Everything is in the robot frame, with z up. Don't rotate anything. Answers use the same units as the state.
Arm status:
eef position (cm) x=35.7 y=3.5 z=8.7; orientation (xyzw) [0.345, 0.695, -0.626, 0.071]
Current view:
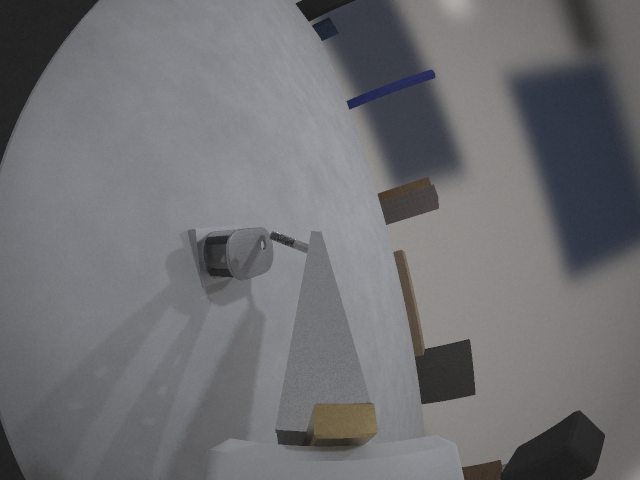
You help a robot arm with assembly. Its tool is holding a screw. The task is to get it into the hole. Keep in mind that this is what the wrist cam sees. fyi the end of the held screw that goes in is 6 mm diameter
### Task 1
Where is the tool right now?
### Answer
x=35.7 y=3.5 z=8.7
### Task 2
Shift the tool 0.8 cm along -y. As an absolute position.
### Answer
x=35.7 y=2.7 z=8.7
